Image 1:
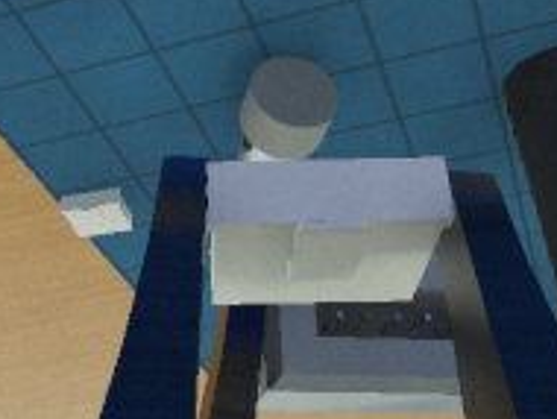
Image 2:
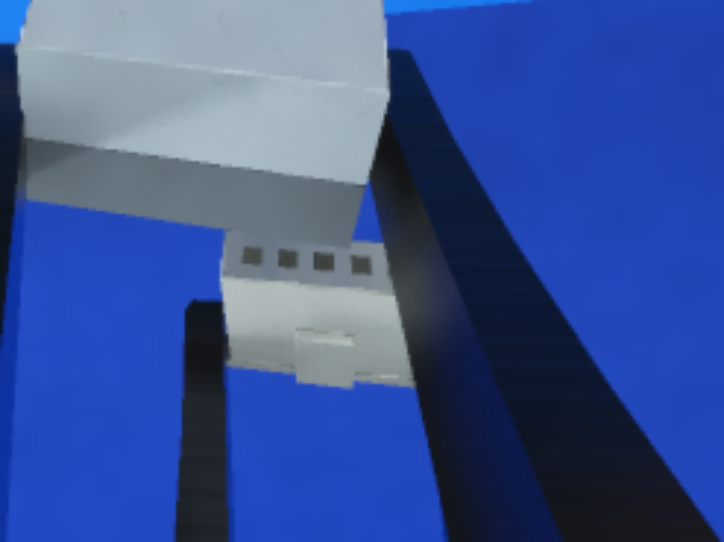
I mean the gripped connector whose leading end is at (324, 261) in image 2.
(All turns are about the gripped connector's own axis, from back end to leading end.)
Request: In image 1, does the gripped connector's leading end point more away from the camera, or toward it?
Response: away
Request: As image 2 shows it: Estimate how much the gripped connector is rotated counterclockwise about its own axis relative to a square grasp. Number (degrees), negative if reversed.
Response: -5
